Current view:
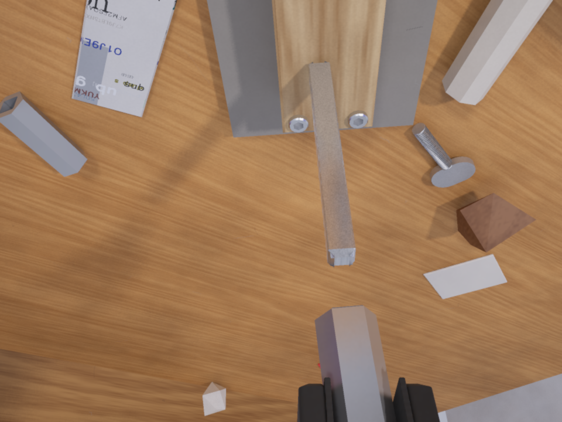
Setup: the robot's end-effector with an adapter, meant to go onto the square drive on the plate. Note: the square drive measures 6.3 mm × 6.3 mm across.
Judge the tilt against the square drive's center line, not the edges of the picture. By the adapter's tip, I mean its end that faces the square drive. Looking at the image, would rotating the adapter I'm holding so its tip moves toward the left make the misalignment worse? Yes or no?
Yes

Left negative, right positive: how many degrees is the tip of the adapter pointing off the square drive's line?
-2°

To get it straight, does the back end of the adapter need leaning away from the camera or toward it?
Toward the camera

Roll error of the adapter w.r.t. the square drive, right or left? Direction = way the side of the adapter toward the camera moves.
Left

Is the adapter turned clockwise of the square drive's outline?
No.

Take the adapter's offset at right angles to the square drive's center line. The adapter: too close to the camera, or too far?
Too far

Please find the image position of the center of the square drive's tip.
(342, 261)

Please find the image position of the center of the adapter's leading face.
(345, 316)

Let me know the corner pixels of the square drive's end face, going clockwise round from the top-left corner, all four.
(330, 256), (353, 254), (352, 266), (330, 267)

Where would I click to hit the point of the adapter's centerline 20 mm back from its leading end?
(359, 410)

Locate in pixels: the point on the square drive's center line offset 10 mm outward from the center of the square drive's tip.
(346, 301)

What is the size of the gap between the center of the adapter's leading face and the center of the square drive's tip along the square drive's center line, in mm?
11.6 mm

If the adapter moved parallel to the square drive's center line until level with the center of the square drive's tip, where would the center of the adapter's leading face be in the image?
(339, 270)

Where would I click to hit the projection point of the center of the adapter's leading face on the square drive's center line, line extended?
(347, 307)
